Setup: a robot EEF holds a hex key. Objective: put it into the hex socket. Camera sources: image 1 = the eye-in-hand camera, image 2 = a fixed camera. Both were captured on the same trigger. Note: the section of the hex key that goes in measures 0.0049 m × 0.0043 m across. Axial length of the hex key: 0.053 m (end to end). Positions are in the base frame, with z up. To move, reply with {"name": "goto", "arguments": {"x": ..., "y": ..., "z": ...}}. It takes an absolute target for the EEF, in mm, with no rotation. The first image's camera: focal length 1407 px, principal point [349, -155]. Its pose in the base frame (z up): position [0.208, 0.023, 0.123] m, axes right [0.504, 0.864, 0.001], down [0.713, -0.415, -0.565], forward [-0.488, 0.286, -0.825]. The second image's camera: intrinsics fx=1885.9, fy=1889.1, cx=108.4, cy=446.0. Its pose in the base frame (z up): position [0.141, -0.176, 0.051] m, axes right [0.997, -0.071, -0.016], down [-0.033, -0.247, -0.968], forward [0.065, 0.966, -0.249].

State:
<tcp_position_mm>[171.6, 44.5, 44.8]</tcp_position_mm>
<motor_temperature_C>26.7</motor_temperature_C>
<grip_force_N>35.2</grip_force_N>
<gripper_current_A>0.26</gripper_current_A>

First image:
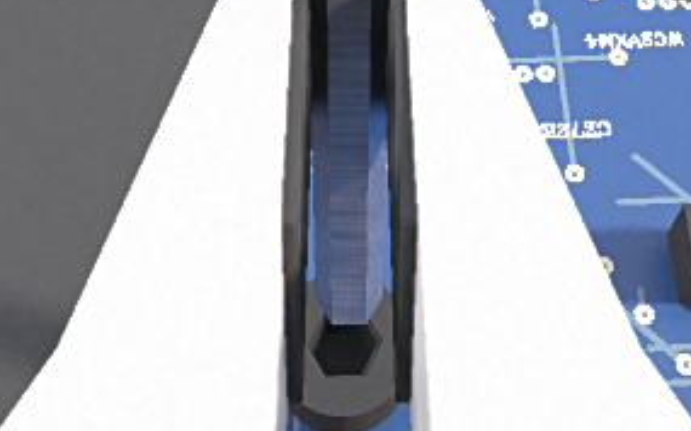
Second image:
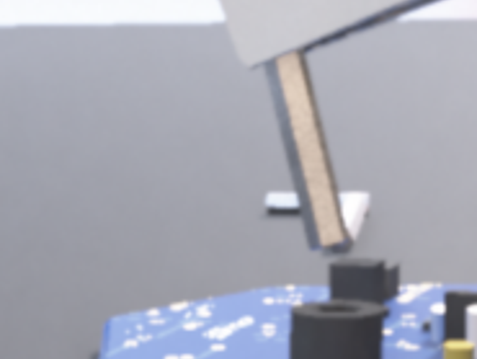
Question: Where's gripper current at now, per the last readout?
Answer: 0.26 A
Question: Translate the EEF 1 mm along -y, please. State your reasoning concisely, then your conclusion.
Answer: Now at [171.6, 44.5, 44.8]
Move by [0.0, -1.0, 0.0]
x: 171.6 + 0.0 = 171.6
y: 44.5 - 1.0 = 43.5
z: 44.8 + 0.0 = 44.8
So: {"name": "goto", "arguments": {"x": 171.6, "y": 43.5, "z": 44.8}}
